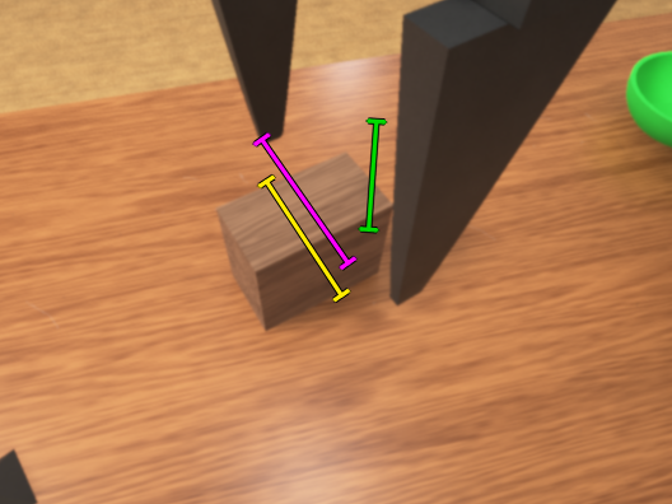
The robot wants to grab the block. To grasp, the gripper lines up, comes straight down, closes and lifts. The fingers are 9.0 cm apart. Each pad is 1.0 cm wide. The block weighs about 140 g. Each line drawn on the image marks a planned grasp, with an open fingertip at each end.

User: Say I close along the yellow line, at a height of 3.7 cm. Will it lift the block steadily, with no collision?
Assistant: Yes.
